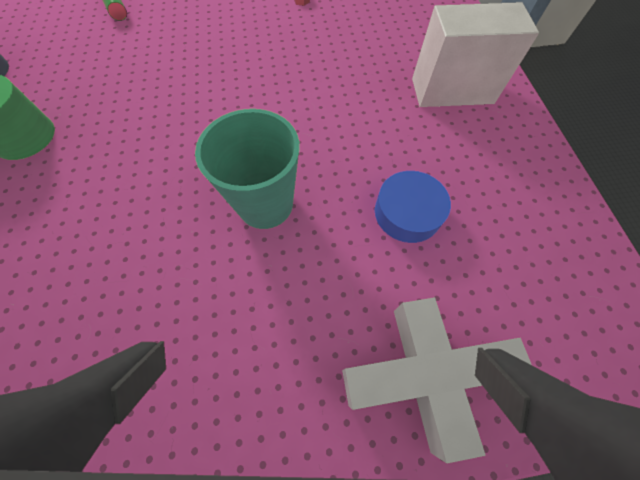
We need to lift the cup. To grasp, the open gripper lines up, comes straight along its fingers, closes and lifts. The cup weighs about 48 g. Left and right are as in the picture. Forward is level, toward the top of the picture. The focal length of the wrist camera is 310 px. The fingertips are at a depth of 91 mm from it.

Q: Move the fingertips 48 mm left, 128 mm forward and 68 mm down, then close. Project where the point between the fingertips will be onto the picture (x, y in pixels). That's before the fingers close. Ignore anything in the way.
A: (248, 158)

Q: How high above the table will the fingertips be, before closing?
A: 73 mm

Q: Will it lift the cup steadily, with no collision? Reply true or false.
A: true

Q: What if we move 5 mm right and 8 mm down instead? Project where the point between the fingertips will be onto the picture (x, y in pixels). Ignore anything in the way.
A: (337, 359)

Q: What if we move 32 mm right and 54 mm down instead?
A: (390, 366)

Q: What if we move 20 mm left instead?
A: (252, 358)
